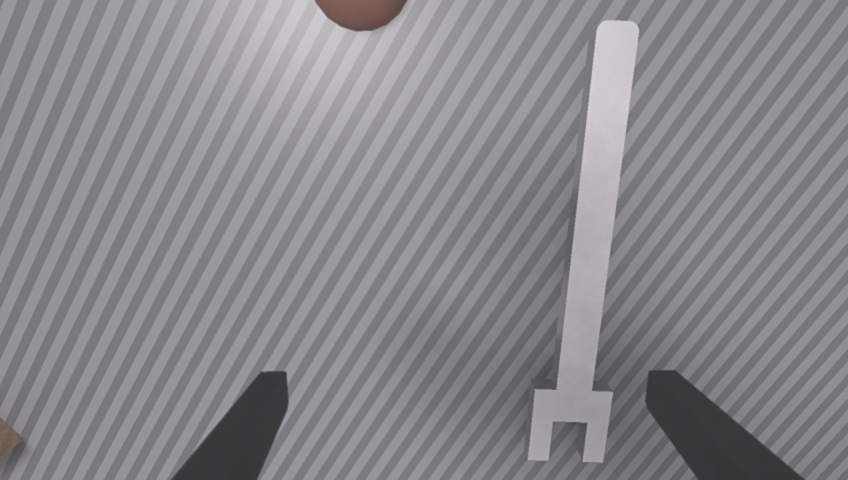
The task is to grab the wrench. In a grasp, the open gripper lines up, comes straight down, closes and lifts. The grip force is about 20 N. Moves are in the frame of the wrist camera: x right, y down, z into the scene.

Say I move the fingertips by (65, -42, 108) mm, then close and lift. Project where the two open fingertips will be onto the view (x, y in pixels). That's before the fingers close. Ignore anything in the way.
(500, 221) and (690, 220)

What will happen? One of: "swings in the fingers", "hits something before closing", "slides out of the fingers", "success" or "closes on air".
success

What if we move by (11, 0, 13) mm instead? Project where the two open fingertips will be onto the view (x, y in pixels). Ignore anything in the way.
(344, 373) and (669, 372)

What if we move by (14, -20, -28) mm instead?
(325, 321) and (790, 320)
